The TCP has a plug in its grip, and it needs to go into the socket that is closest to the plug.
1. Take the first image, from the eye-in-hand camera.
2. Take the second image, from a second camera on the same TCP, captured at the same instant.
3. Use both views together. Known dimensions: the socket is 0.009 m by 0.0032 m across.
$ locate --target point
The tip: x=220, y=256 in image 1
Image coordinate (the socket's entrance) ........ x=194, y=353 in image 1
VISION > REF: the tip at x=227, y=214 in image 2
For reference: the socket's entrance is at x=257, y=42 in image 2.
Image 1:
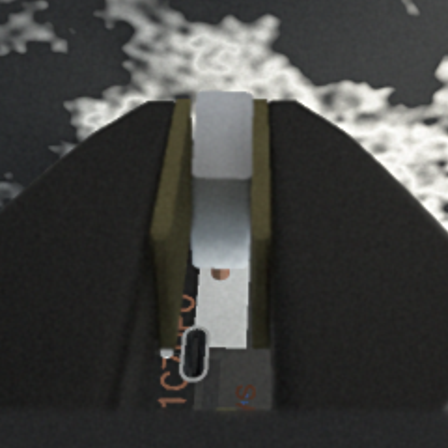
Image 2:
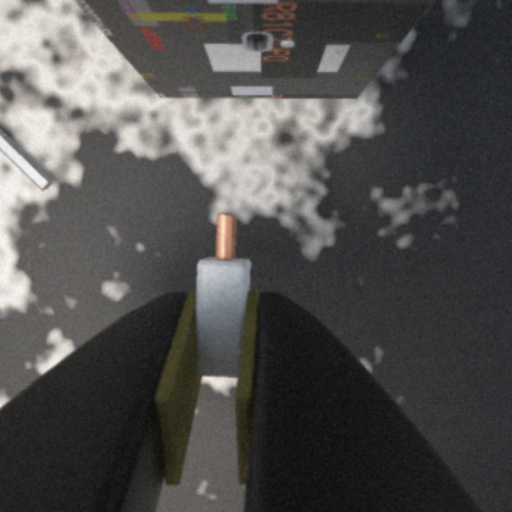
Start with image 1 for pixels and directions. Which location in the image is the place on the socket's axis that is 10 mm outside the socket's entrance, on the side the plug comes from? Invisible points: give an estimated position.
x=191, y=315

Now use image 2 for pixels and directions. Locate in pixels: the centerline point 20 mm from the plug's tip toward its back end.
x=223, y=340

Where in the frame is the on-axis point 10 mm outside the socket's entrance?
x=258, y=114

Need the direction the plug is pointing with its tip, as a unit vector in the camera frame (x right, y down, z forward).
[0.05, -0.98, -0.19]

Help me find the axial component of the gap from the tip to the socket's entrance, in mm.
25 mm

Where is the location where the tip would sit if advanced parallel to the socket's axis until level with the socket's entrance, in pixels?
x=223, y=40

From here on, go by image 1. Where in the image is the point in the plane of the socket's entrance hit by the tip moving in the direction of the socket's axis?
x=226, y=357

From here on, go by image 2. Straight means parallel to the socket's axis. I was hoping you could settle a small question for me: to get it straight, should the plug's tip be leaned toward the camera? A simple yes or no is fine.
Yes

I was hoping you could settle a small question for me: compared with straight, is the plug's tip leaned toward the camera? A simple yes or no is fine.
No

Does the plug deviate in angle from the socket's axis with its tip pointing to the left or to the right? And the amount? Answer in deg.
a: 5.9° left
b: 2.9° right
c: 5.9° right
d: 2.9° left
b

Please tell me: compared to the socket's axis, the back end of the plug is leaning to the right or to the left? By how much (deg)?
left, 2.9°

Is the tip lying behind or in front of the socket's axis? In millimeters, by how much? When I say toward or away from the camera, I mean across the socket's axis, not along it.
0 mm
